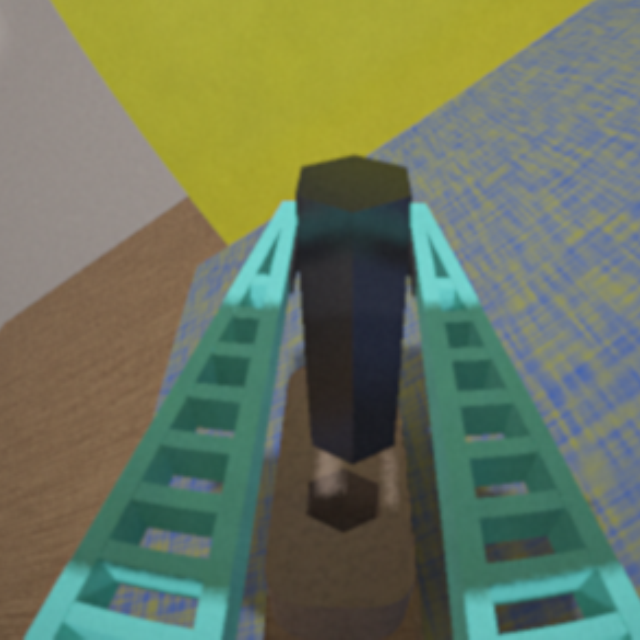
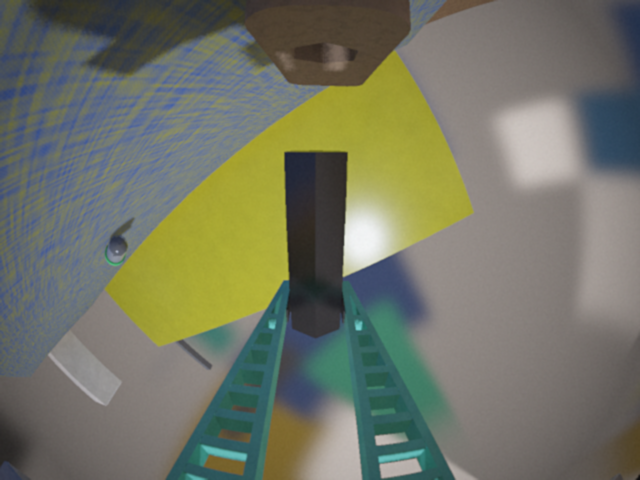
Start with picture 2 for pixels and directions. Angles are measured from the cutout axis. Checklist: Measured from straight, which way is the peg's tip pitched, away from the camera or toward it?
The tip is pitched 2.8° away from the camera.
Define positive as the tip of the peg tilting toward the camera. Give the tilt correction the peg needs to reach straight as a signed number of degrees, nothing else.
2.8
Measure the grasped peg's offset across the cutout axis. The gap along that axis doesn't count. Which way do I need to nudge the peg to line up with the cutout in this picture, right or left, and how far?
Right, 1.8 mm
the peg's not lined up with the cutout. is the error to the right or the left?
to the left
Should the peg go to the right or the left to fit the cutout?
It should go to the right.
